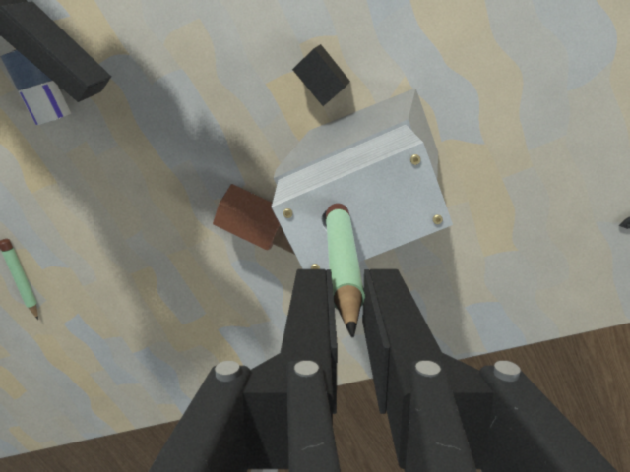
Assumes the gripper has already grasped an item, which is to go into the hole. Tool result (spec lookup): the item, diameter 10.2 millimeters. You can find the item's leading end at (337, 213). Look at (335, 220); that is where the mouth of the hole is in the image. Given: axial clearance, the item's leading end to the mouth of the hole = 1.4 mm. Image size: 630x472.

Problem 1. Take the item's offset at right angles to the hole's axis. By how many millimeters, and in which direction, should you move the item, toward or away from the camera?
4 mm away from the camera
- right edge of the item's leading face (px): (346, 212)
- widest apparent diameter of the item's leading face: 19 px
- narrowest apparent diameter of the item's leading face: 17 px
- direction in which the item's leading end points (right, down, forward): [0.00, -0.39, 0.92]
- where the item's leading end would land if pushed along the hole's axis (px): (337, 212)
